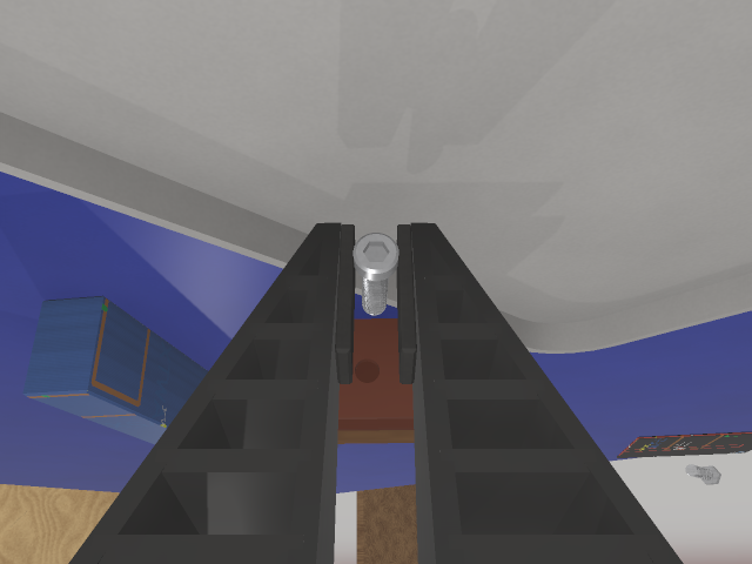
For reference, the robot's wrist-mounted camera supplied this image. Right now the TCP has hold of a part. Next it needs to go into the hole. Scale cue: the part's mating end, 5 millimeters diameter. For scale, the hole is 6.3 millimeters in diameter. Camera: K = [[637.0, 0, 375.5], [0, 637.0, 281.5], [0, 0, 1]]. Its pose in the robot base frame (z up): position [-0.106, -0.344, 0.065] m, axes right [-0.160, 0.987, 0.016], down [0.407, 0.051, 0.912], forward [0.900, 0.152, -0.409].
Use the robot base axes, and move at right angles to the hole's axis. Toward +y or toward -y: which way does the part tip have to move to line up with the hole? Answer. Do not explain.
-y
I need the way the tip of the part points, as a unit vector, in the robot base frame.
[0.99, 0.14, 0.00]
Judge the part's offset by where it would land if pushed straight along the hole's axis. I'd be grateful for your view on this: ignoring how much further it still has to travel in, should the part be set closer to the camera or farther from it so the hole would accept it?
closer
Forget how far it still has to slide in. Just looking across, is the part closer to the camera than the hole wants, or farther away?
farther away
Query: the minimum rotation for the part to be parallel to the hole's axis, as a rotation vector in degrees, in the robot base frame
[0, 0, 0]
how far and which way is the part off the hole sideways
1 mm right
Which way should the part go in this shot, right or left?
It should go left.
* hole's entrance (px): [367, 370]
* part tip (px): [374, 304]
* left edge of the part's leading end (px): [362, 304]
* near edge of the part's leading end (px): [374, 315]
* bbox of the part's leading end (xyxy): [362, 293, 386, 315]
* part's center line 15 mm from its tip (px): [375, 272]
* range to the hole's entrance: 16.2 cm
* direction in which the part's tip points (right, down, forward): [-0.02, 0.41, 0.91]
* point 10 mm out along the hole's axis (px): [367, 358]
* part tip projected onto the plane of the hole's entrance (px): [372, 359]
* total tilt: 0°
